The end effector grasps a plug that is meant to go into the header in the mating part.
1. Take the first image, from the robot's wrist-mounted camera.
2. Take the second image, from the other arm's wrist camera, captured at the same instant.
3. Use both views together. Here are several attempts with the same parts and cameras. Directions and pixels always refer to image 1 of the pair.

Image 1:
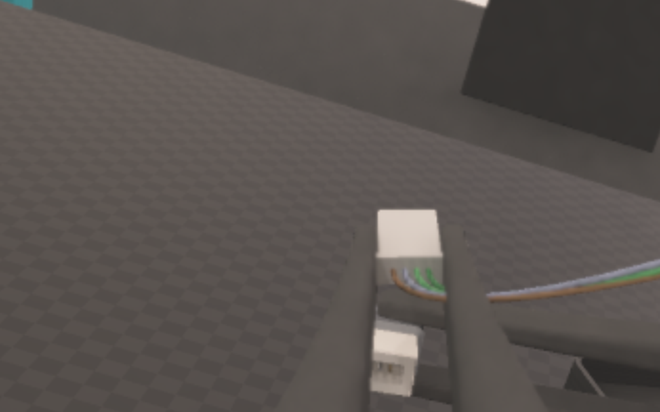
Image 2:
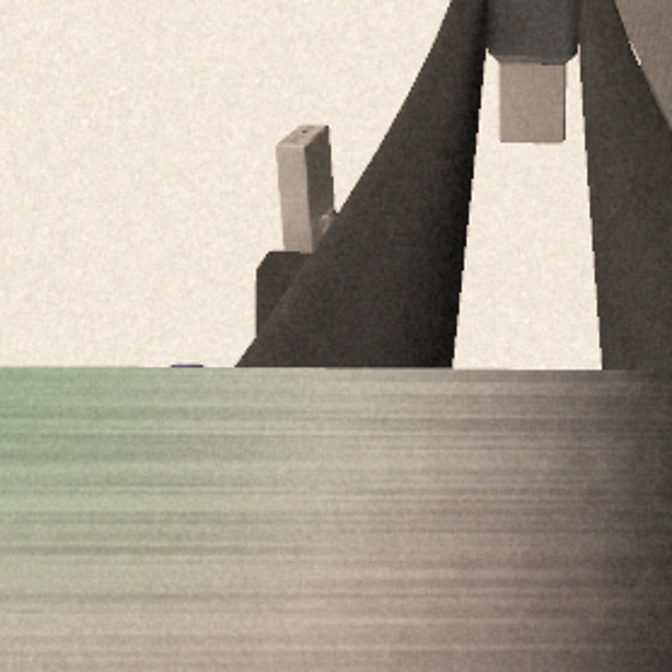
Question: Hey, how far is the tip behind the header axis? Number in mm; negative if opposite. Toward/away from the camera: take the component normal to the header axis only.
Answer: -32.4
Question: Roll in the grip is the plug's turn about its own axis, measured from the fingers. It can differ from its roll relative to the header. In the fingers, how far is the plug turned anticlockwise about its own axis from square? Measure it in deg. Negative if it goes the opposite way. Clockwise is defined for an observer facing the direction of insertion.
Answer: 0
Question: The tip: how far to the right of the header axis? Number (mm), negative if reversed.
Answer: +5.0
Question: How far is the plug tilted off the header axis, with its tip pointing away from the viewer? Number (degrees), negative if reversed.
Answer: -3

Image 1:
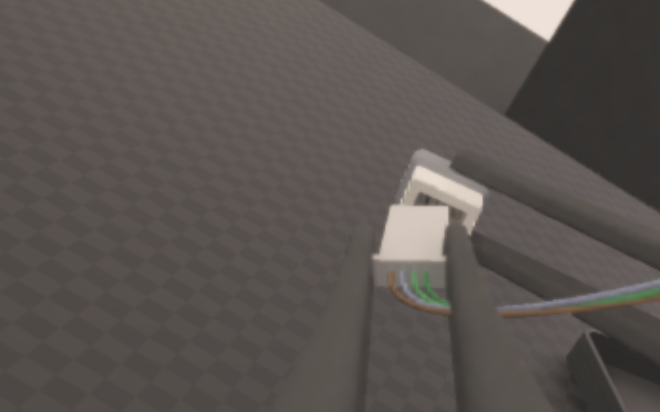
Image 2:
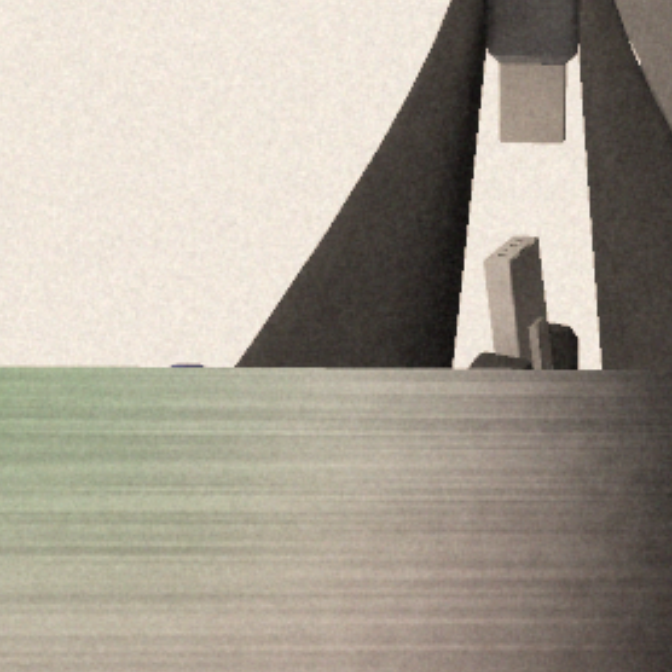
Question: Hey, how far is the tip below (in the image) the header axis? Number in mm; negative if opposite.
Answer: -4.3
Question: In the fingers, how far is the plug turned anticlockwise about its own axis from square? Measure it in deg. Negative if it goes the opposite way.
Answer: +1
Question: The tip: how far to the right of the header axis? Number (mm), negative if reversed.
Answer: -2.8
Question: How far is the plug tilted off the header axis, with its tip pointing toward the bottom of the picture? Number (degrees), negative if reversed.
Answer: -8

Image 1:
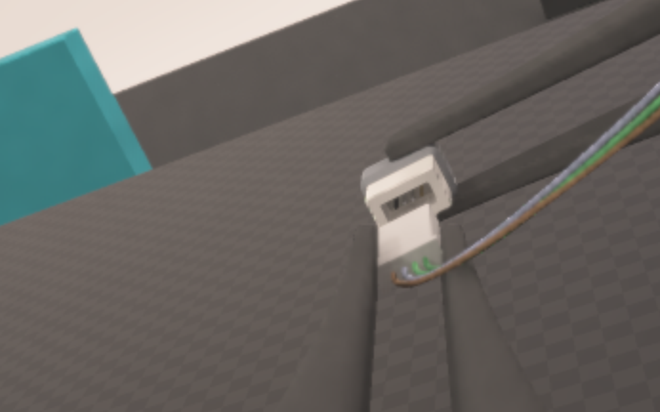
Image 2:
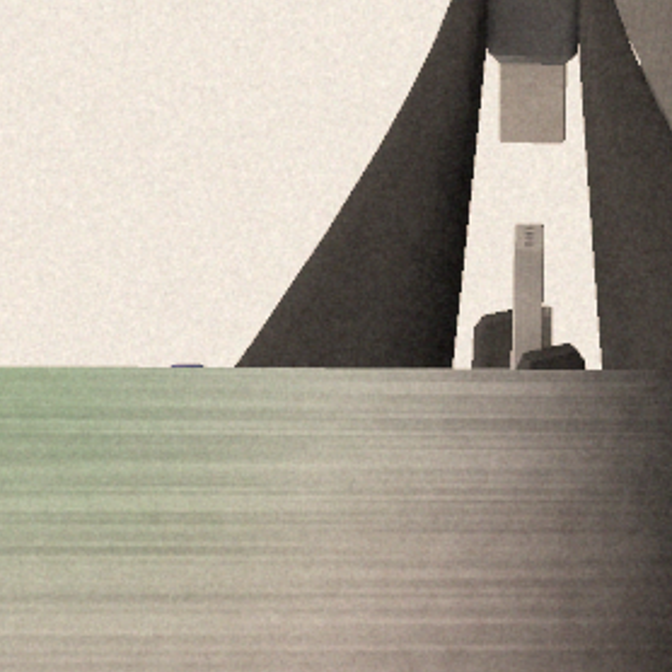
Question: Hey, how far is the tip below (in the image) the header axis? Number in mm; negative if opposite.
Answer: -0.1
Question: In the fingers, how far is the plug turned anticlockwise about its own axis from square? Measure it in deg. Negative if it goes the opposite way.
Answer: +27
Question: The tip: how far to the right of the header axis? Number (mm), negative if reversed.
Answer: -0.1
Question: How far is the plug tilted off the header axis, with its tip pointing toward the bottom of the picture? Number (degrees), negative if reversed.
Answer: 0

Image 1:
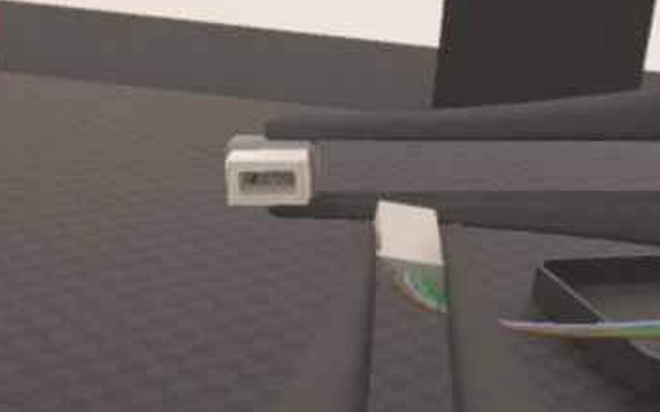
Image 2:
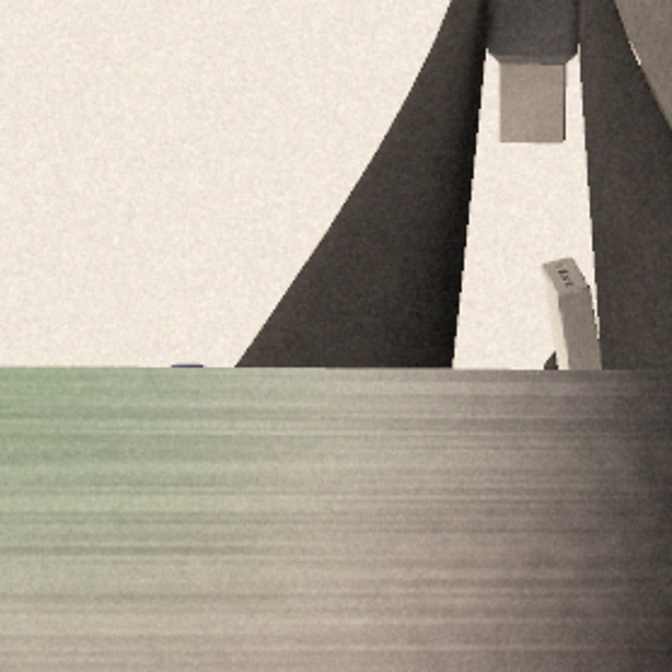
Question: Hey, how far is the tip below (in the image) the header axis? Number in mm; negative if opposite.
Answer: +4.5
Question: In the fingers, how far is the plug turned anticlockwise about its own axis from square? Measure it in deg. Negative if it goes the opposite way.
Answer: -11
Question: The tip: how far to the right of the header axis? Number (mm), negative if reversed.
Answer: +26.8
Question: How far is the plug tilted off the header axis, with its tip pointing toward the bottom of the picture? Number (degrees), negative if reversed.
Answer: -10

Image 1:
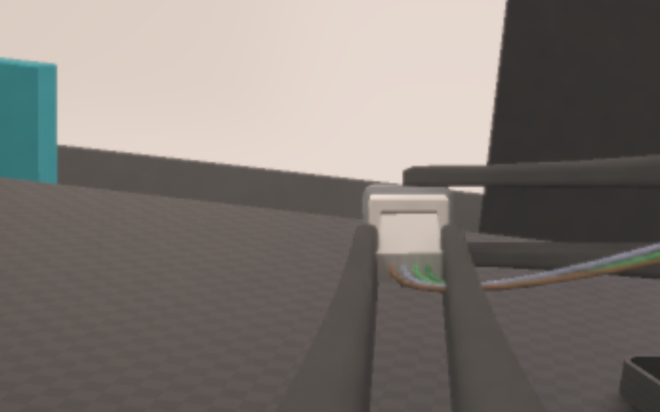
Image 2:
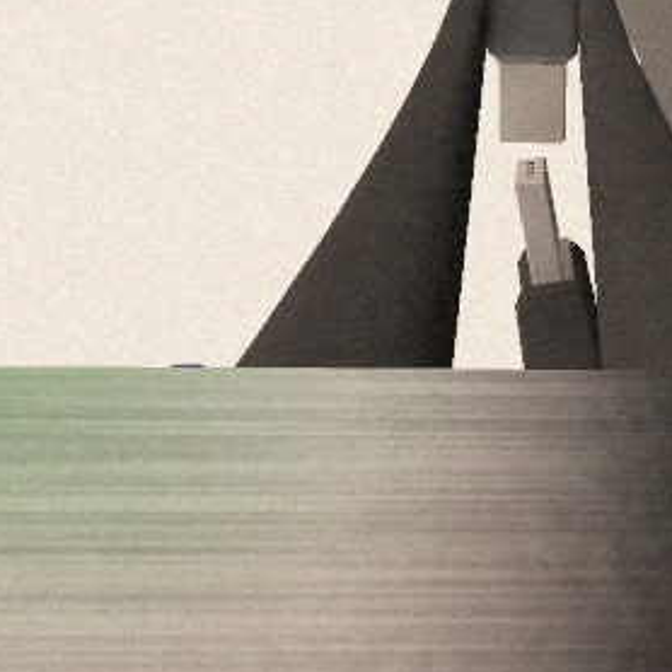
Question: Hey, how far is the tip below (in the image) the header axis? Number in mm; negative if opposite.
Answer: -0.1
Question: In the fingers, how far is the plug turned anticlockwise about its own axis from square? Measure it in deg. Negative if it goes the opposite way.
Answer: 0
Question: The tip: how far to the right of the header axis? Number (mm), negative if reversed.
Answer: 0.0
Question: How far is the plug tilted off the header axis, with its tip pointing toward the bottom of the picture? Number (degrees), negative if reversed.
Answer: -11
